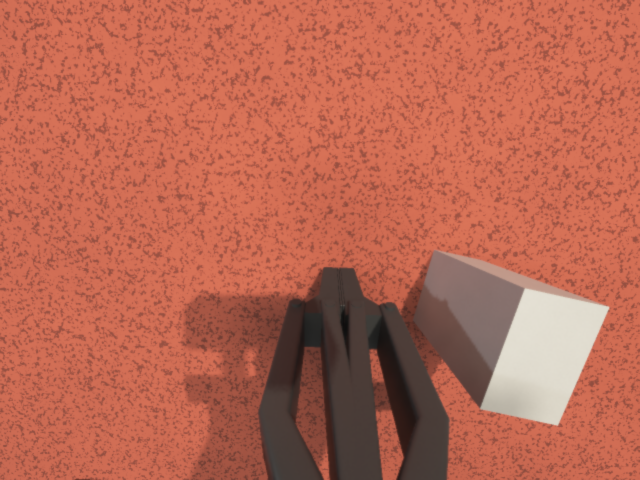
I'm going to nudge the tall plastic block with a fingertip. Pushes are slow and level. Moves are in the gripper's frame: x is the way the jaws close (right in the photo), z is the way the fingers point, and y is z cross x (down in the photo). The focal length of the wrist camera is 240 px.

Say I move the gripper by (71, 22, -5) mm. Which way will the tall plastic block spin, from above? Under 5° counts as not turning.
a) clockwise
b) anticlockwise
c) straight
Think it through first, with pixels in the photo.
The push goes from (337, 281) to (450, 320).
In the photo, it goes mostly right.
The center of mass is at (480, 315). Projected to the push's height, it's at (449, 293).
The push's line passes below the center of mass.
Pushing right, below the center of mass, turns it counterclockwise.
Answer: b
